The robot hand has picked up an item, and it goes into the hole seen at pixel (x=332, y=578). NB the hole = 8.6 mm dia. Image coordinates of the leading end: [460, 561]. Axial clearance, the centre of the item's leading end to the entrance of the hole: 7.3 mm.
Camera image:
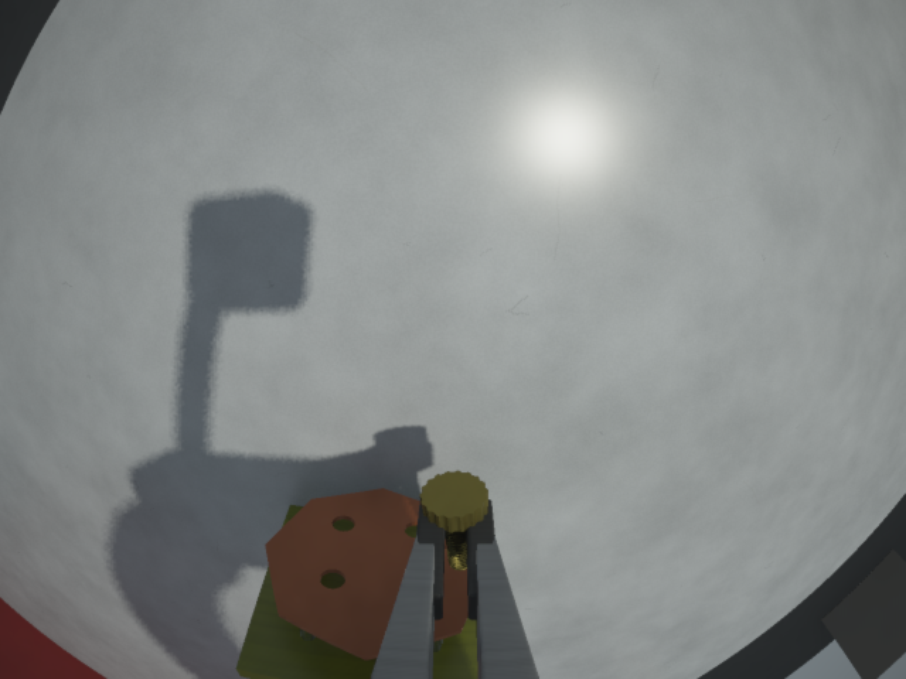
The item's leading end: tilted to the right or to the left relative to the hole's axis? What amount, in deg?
10.8° right
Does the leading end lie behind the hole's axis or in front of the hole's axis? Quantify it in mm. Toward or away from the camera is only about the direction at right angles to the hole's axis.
6.0 mm behind
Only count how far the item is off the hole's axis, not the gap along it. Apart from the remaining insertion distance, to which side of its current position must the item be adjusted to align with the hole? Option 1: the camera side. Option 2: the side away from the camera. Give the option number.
1
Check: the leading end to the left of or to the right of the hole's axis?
right
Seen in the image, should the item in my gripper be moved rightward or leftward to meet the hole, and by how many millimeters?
Leftward, 41.5 mm
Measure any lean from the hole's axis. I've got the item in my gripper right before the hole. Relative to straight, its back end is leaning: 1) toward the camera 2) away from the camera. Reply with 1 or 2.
1
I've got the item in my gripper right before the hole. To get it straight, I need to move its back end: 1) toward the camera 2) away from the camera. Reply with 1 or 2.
2
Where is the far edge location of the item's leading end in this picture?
[459, 552]
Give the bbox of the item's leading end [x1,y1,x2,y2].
[448, 552, 472, 570]
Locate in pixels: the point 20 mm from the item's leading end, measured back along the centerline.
[456, 523]
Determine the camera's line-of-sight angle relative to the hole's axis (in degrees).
37.6
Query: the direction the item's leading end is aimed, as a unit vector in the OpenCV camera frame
[0.07, 0.91, 0.41]
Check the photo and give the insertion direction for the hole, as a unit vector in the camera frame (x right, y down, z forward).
[-0.12, 0.93, 0.34]
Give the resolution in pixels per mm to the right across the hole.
3.0
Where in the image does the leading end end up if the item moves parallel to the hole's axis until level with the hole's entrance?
[457, 574]
